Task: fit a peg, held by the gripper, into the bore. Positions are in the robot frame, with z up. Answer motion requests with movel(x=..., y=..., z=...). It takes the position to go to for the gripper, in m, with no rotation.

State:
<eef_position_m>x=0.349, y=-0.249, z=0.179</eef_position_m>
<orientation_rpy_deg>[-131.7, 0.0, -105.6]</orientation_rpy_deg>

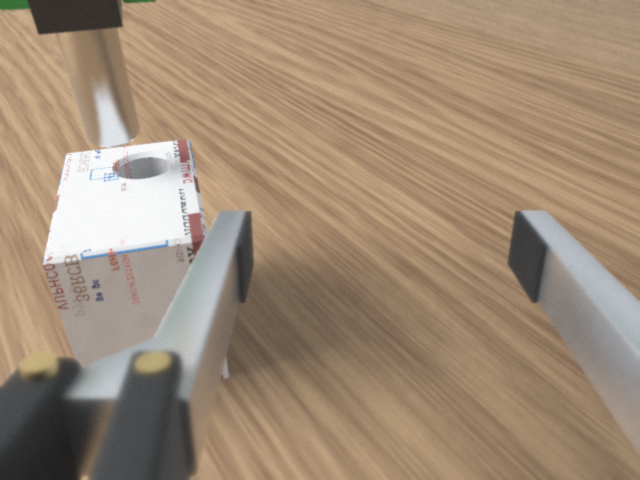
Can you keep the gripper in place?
movel(x=0.349, y=-0.249, z=0.179)

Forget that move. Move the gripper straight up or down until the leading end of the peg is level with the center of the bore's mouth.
movel(x=0.349, y=-0.249, z=0.165)

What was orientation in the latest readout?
[-131.7, 0.0, -105.6]
